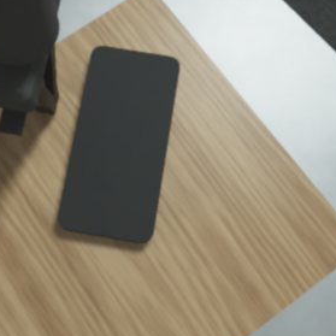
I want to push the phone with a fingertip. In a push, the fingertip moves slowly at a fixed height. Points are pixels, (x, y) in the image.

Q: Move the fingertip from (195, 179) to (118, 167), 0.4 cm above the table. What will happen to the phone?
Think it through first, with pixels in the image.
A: In the image, it goes mostly left.
The center of mass is at (121, 140).
The push's line passes below the center of mass.
Pushing left, below the center of mass, turns it clockwise.
Answer: It slides, and turns clockwise by about 20° (seen from above).
